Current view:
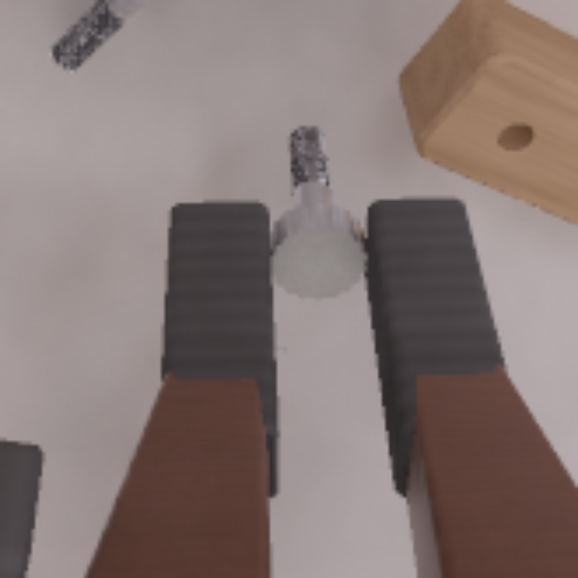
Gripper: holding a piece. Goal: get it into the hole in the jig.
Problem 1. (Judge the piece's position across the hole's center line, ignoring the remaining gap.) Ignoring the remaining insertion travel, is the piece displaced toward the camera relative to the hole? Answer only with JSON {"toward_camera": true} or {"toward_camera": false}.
{"toward_camera": true}

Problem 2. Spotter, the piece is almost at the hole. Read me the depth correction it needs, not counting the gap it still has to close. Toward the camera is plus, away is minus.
-12.7 mm

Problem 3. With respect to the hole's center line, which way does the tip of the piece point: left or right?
right

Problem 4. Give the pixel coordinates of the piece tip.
(306, 138)

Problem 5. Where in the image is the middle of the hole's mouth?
(516, 137)

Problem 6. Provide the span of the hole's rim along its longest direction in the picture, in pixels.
37 px

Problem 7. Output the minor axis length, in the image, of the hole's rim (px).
26 px

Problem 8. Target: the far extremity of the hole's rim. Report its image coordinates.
(518, 150)

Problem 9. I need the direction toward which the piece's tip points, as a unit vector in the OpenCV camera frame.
[-0.03, -0.62, 0.78]

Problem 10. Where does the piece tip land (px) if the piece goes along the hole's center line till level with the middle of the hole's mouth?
(301, 111)

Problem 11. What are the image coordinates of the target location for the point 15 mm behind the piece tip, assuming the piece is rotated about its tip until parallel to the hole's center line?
(323, 236)
